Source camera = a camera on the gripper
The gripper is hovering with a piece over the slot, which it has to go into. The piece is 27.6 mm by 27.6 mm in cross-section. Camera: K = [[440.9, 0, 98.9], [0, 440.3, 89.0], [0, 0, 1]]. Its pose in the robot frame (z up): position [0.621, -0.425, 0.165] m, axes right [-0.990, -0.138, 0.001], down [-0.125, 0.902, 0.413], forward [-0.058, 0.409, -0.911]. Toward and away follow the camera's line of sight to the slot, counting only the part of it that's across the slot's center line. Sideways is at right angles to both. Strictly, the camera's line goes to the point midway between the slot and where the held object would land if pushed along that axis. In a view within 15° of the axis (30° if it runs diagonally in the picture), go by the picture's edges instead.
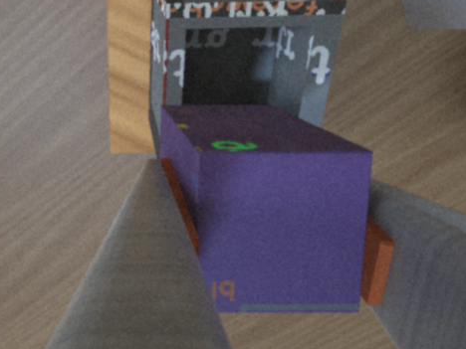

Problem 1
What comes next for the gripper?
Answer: Swing the piece's tail end 8 degrees left and 14 degrees away from the camera, pivoting on its tip. Shift the piece 15.7 mm right and 7.4 mm towards the camera. Then guide it straight in.
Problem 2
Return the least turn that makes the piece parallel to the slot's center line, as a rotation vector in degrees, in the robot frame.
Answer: [-16, -2, 0]
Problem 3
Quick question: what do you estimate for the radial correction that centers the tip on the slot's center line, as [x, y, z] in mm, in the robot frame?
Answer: [-7.4, -15.7, 0.0]
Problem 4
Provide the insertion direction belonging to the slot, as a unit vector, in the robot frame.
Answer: [0.00, 0.00, -1.00]
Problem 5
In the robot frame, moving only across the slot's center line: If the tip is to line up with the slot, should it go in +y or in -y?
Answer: -y
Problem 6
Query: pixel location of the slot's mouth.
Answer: [243, 86]
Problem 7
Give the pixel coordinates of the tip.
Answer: [213, 157]
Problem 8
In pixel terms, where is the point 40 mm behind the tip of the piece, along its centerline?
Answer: [274, 227]
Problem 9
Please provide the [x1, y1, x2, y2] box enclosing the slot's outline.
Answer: [179, 25, 315, 140]
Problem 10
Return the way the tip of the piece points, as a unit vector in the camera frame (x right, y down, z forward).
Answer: [0.00, -0.14, 0.99]
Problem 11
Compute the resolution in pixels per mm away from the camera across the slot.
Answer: 3.3
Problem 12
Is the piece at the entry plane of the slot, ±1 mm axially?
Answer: No
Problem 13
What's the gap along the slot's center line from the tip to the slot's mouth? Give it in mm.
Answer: 12.5 mm
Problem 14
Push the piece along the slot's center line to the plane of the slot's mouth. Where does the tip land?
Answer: [203, 133]
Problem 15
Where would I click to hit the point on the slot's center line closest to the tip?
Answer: [258, 107]
